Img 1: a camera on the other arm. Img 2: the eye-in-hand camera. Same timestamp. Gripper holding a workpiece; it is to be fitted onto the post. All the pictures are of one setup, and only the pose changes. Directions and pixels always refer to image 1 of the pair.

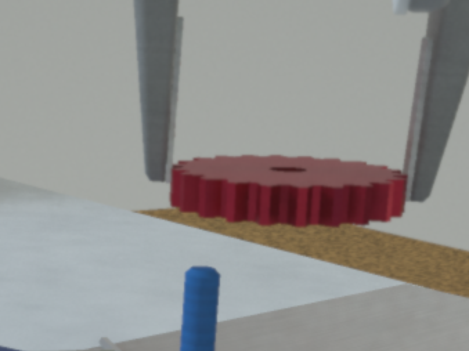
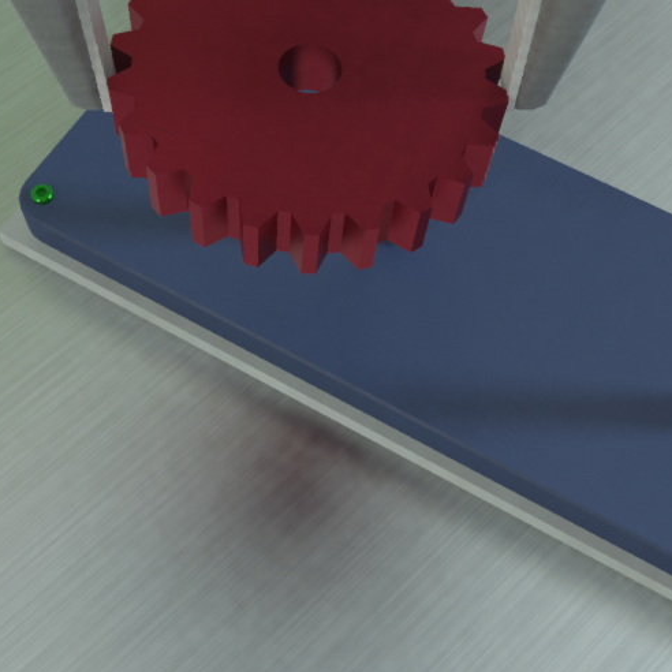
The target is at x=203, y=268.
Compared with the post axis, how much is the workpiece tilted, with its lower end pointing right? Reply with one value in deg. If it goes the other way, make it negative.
+2

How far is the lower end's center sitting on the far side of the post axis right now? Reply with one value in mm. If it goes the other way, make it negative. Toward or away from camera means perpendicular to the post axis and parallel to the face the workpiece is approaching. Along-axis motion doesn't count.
+19.9

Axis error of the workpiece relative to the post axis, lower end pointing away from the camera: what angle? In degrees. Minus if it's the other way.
0

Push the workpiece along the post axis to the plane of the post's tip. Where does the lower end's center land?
x=281, y=256

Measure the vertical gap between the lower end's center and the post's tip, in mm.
11.5

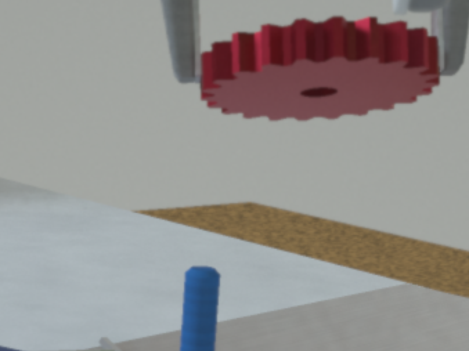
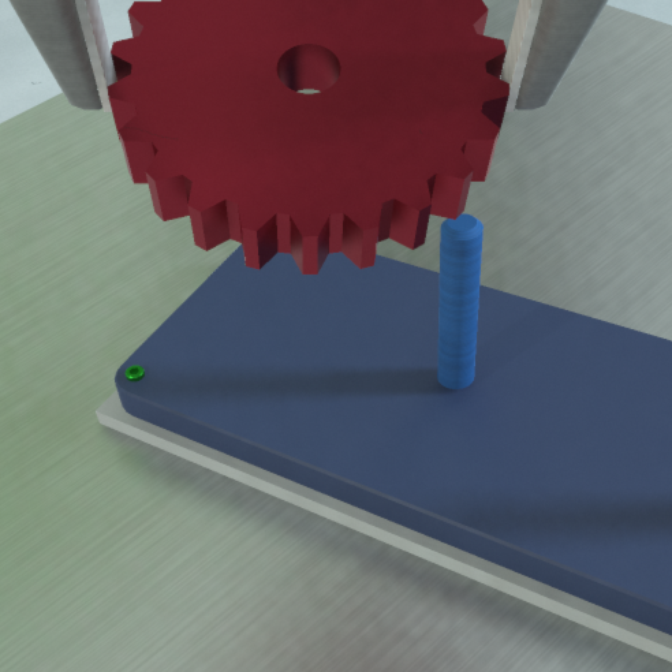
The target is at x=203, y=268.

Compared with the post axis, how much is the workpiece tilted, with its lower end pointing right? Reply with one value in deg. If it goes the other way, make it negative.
+7

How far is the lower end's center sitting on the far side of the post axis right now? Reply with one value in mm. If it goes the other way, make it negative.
+26.0

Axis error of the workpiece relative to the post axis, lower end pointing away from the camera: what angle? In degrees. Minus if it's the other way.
-18

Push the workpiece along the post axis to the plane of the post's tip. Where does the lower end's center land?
x=302, y=253

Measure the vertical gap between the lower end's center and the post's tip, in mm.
36.4
